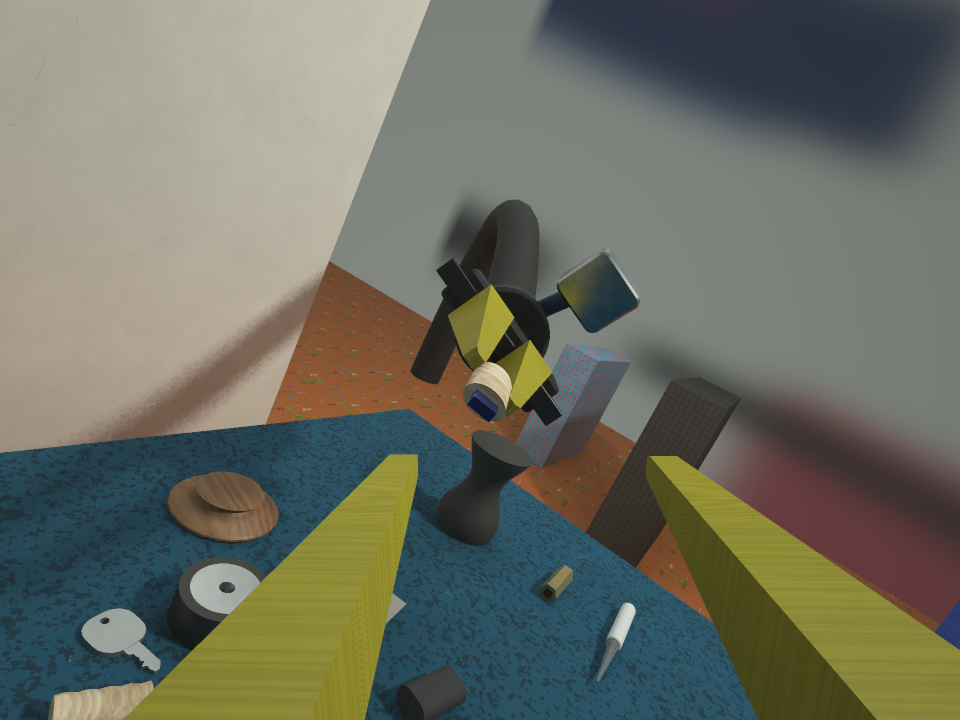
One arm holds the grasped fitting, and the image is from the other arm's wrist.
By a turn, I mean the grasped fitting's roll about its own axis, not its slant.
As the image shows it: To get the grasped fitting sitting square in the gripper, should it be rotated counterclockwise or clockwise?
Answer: clockwise

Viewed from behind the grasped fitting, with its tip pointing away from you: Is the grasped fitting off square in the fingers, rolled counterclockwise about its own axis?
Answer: no

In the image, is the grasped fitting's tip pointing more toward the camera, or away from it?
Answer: toward
